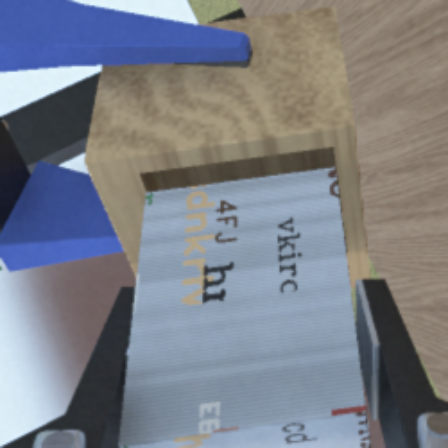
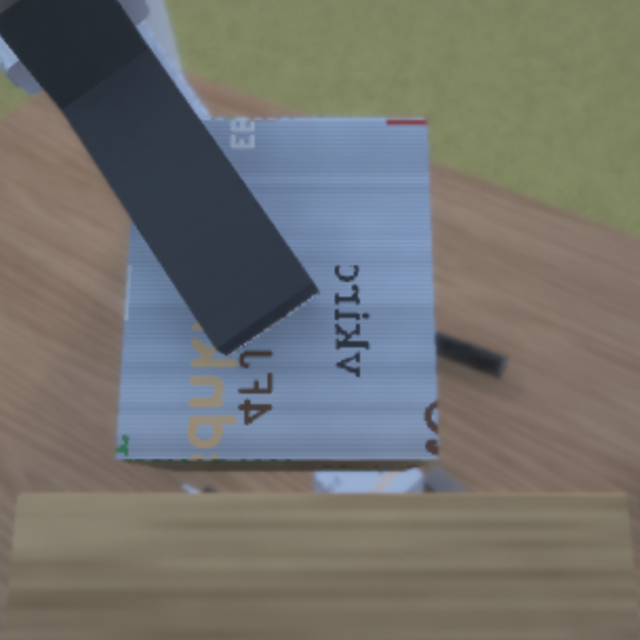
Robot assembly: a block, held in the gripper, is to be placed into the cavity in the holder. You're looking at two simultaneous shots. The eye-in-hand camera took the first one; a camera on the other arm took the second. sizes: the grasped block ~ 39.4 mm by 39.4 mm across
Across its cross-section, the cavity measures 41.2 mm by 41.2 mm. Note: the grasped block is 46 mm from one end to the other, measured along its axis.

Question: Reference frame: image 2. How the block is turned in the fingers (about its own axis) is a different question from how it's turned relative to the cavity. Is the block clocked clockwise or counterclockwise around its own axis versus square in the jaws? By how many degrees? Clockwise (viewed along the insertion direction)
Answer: Counterclockwise, 8.4°
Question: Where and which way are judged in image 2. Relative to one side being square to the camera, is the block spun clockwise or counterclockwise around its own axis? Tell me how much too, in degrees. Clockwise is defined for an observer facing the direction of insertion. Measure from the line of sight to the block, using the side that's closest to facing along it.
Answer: Clockwise, 2.7°
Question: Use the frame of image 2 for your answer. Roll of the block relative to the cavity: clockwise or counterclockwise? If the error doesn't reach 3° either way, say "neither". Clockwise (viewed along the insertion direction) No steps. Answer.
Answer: neither
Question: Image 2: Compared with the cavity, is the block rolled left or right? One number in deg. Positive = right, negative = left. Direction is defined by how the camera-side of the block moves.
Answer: 0.0
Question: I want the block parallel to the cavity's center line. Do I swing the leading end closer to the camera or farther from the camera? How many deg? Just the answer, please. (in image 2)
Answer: Closer, 0.2°
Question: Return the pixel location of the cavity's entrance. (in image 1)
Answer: (251, 215)
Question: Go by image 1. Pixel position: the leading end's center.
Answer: (254, 232)
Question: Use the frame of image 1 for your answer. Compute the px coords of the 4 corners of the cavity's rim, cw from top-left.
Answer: (139, 173), (333, 146), (347, 252), (178, 276)
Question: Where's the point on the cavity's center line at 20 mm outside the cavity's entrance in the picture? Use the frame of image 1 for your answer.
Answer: (253, 303)
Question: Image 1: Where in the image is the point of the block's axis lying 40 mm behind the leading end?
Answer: (259, 437)
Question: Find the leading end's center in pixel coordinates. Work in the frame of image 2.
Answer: (285, 467)
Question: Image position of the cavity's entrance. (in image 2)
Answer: (282, 495)
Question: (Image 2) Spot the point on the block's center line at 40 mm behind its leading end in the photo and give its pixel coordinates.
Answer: (288, 211)
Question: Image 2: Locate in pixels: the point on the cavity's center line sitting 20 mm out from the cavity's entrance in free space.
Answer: (284, 359)
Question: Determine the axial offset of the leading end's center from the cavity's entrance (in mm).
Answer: 4.0 mm
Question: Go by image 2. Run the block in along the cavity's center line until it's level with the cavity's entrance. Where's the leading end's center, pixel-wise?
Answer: (284, 495)
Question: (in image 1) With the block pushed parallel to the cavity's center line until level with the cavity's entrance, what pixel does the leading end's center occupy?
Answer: (253, 216)
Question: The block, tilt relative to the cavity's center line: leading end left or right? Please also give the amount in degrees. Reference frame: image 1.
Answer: Right, 0.2°
